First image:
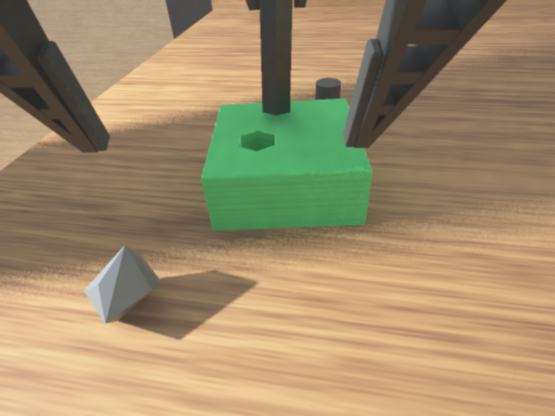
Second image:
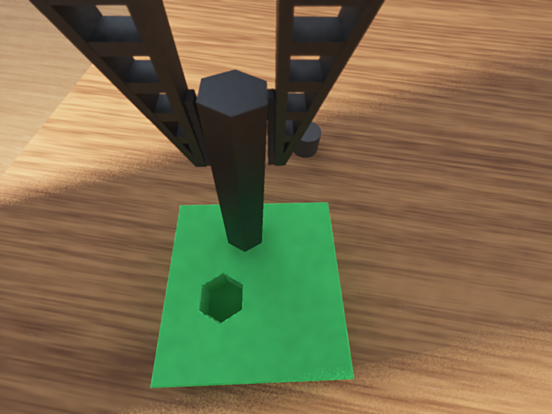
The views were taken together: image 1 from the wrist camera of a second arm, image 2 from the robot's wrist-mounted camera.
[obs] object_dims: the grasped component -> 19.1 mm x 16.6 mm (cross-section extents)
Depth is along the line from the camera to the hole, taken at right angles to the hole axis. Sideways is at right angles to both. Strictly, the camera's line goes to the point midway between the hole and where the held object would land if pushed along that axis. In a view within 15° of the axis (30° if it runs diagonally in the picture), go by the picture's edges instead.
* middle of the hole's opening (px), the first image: [257, 140]
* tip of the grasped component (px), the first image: [276, 109]
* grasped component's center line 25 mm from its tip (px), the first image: [276, 66]
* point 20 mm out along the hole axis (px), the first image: [254, 105]
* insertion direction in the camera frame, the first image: [0.05, 0.76, 0.65]
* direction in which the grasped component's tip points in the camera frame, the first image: [0.00, 0.81, 0.59]
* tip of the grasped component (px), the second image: [245, 234]
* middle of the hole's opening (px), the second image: [221, 297]
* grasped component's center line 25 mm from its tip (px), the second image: [243, 207]
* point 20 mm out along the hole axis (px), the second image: [212, 289]
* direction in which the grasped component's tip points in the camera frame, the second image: [-0.06, 0.53, 0.84]
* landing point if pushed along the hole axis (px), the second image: [246, 236]
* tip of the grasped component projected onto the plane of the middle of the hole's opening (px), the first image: [276, 115]
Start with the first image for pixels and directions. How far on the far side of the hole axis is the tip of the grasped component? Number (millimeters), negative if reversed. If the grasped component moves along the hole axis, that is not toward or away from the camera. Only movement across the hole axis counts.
29
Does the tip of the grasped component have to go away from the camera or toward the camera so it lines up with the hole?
toward
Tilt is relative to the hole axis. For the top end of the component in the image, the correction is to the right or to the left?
left
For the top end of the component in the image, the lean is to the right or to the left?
right
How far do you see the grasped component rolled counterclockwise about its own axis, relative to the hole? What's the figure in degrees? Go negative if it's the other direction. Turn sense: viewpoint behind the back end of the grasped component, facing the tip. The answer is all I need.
0
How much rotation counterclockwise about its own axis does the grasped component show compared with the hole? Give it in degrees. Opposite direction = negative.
0
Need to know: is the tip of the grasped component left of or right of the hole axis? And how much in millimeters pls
12 mm right
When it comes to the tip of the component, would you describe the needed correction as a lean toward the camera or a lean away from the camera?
Away
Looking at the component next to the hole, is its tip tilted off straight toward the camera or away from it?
Its tip is tilted off toward the camera.
